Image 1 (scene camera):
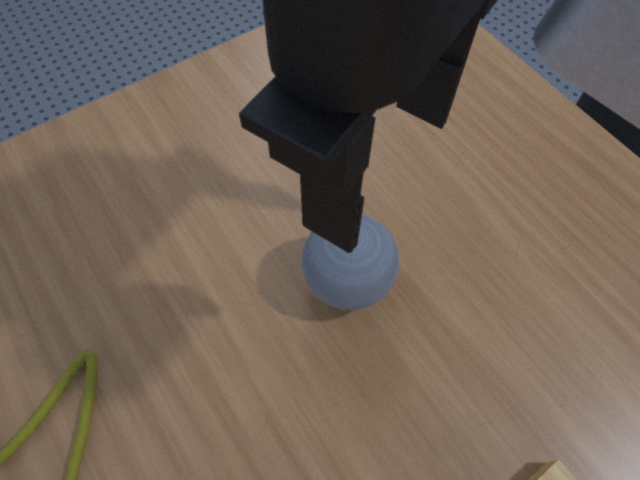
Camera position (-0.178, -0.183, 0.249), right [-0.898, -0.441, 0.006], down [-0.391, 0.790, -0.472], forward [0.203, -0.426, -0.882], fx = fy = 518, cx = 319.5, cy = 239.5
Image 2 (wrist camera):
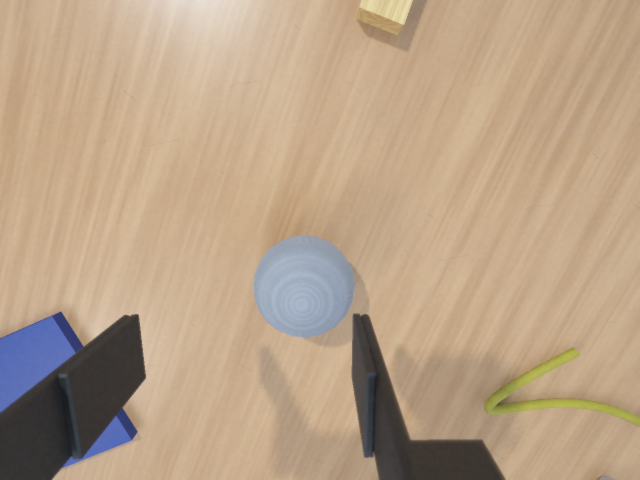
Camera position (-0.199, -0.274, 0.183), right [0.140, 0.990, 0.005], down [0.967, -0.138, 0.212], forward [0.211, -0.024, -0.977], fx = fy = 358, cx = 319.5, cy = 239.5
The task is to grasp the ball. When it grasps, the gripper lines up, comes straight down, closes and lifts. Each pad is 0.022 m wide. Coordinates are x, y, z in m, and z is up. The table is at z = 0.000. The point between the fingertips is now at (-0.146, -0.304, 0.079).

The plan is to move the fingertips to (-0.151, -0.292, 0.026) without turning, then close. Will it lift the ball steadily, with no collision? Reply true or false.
true

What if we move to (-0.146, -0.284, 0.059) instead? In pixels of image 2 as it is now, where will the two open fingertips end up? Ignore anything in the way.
(221, 312) and (400, 311)
